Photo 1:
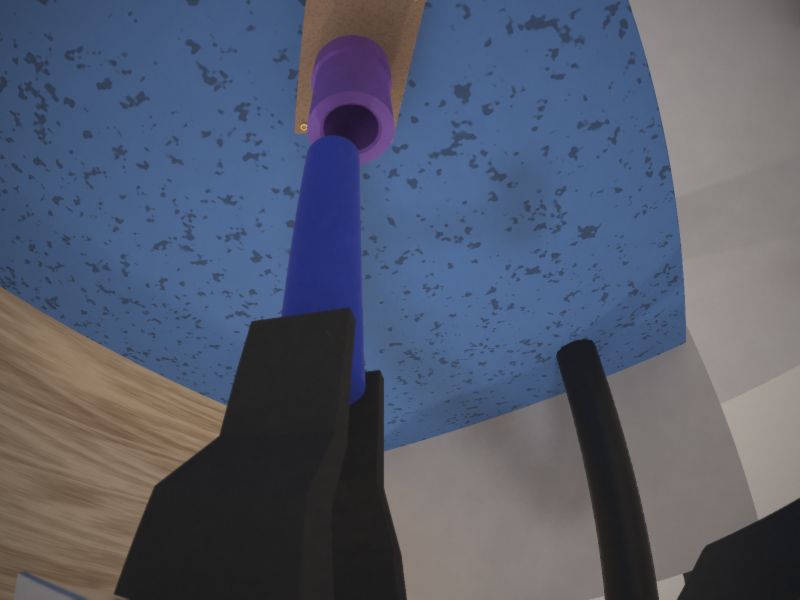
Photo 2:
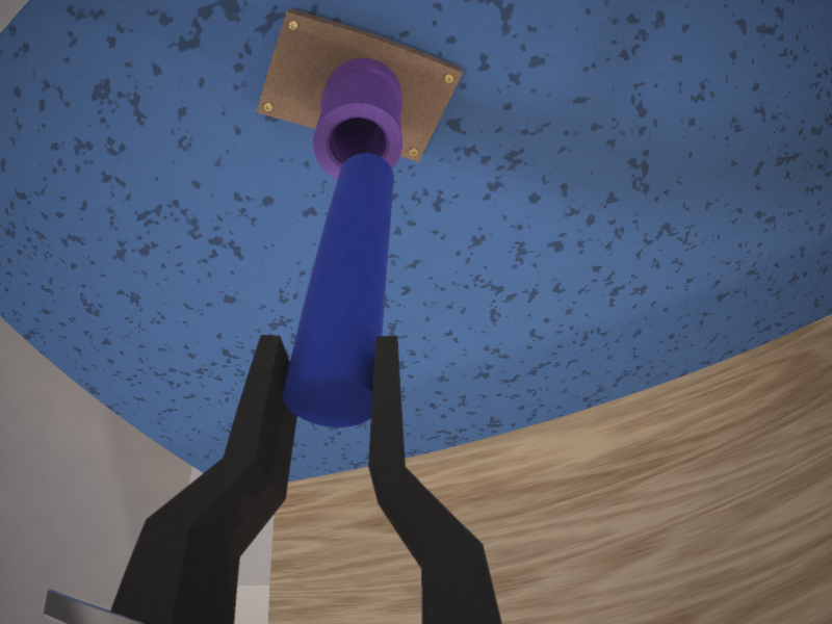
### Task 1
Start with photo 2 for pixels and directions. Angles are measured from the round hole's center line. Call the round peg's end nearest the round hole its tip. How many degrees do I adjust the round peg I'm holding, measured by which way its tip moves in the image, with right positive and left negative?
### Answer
-4°
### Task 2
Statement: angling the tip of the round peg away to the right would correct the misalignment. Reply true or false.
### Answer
false
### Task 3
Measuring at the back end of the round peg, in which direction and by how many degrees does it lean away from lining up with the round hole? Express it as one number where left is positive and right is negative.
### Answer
+4°
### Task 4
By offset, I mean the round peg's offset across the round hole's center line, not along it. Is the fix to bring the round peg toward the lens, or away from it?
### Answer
Toward the lens, 7.7 mm.
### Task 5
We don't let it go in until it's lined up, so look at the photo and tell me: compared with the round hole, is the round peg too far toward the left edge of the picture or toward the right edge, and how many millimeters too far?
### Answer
Toward the right edge, 4.2 mm
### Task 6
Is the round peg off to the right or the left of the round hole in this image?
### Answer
The right
